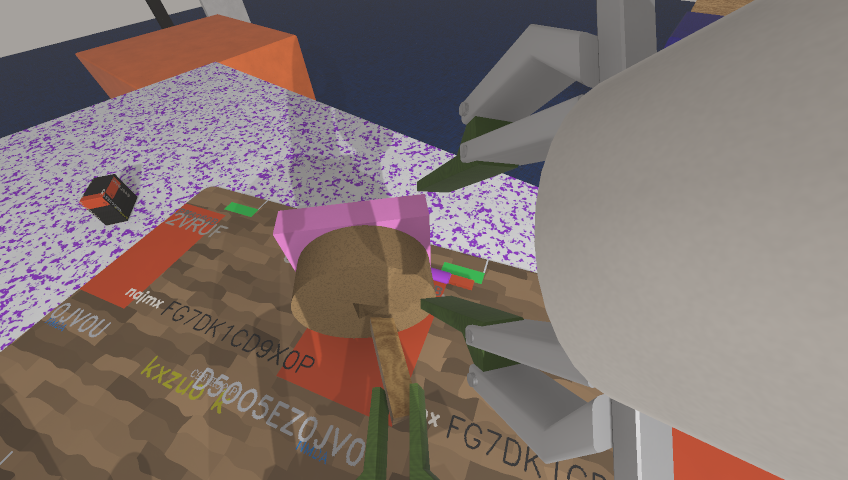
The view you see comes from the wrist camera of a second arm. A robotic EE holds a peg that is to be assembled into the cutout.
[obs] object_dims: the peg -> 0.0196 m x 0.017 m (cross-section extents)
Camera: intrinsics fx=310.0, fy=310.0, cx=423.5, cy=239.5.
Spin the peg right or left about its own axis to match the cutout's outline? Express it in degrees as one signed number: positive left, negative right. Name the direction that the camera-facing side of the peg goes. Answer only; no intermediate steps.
8

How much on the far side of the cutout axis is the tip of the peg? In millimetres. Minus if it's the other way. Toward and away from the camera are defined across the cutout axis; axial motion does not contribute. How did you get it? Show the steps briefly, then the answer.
Leading end at [378, 321], cutout at [365, 309]
Gap along the axis ≈ 6.9 mm
Pushed straight in, it lands at [377, 313]
Its miss has a component of 4.0 px to the far side
Scale that way ≈ 0.68 px/mm
Offset = 4.0 / 0.68 = 5.9 mm
Answer: 5.9

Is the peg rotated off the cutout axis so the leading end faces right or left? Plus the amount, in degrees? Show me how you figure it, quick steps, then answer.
Leading end at [378, 321]
50 mm back along its center line: [396, 394]
If it were straight, that would be at [381, 397]
The difference has a component of 14.7 px right
At about 1.65 px/mm, that's 14.7 / 1.65 = 8.9 mm
Its back end leans asin(8.9 / 50) = 10° that way, so its leading end points left
Answer: Left, 10°

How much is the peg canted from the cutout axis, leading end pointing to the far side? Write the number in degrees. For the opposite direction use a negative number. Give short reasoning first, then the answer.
Leading end at [378, 321]
50 mm back along its center line: [396, 394]
If it were straight, that would be at [381, 397]
The difference has a component of 0.2 px to the far side
At about 0.46 px/mm, that's 0.2 / 0.46 = 0.4 mm
Its back end leans asin(0.4 / 50) = 0° that way
Answer: 0
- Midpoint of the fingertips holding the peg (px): [398, 389]
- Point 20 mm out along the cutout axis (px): [366, 336]
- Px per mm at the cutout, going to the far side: 0.7
